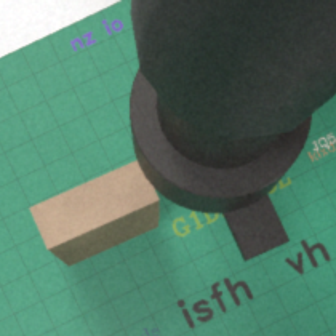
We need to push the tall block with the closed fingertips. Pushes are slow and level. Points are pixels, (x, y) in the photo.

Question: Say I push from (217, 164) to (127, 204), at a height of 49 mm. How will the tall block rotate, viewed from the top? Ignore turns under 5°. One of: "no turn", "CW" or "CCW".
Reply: no turn
